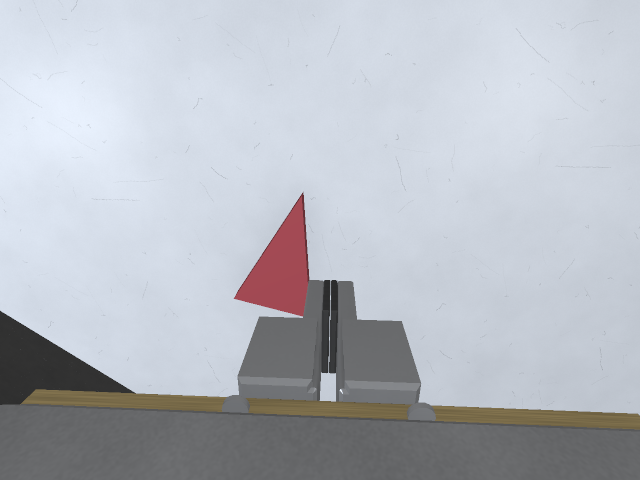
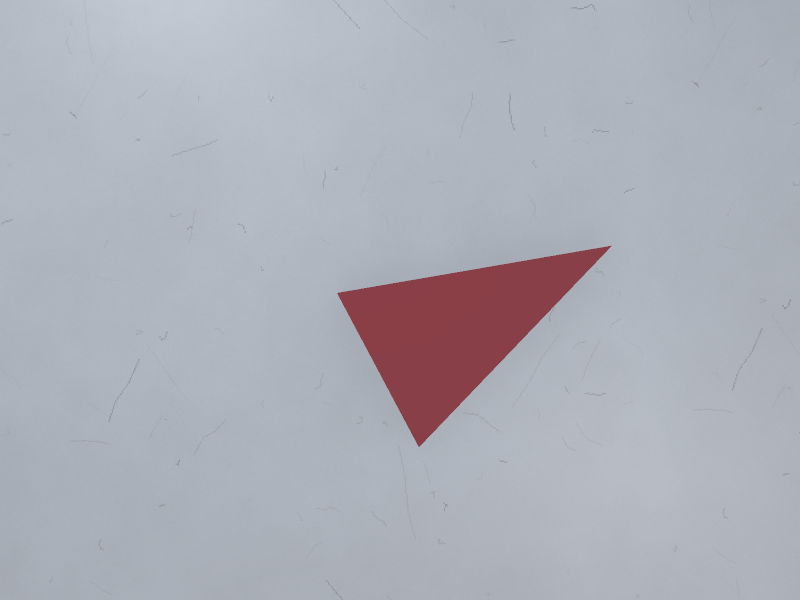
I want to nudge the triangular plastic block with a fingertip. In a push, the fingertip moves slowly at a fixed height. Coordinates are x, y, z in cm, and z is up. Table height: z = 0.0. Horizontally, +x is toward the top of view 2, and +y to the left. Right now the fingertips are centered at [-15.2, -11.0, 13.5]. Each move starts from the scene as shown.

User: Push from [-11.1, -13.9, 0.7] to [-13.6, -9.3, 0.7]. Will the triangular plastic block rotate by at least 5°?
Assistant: No.

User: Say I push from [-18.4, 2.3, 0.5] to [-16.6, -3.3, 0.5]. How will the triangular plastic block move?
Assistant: It slides along with almost no turn.

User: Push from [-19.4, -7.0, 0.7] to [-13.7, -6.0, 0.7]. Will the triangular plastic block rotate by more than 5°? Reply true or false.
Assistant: true
